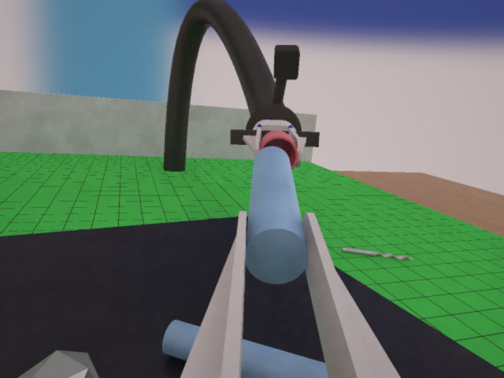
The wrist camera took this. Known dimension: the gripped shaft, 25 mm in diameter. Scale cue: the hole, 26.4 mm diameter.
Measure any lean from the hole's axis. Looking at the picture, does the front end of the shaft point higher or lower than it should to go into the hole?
higher
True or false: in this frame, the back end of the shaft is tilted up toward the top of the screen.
False
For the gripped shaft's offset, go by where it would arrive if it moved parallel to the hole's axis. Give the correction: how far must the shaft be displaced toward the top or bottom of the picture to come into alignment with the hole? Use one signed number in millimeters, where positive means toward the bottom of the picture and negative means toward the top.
-1.3 mm
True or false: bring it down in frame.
False
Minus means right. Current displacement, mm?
5.5 mm
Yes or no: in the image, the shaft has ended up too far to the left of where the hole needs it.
Yes
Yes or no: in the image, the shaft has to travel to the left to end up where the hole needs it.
No
